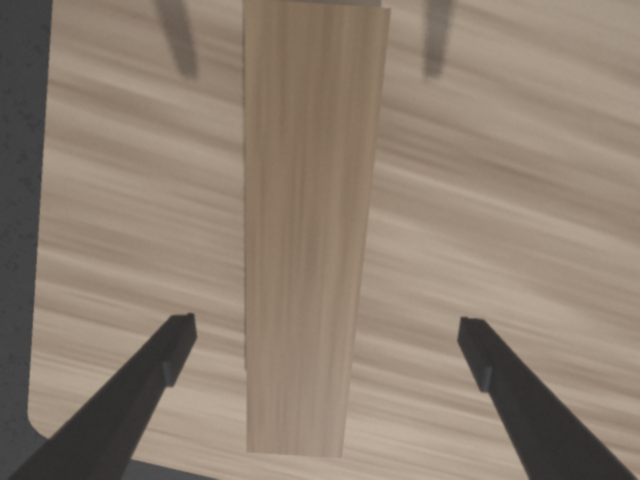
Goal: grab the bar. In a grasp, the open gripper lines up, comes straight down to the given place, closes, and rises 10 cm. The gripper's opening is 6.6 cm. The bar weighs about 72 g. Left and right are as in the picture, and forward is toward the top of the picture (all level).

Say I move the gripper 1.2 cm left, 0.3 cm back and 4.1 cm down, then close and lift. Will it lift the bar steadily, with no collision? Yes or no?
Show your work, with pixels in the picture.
Open fingertips: (197, 264) and (389, 266)
Their height above the table: 1.0 cm
Way in: clear.
The fingers overlap it by 1.2 cm from their tips.
Width at the pads: 3.6 cm
Once gripped, the pads press on it head-on.
Weight: about 72 g
Center of mass: (305, 262), 0.2 cm horizontally from the middle of where it's gripped
The pads can hold that.
Answer: Yes

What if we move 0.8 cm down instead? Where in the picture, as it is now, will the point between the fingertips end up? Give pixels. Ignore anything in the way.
(326, 309)

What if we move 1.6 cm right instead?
(391, 327)
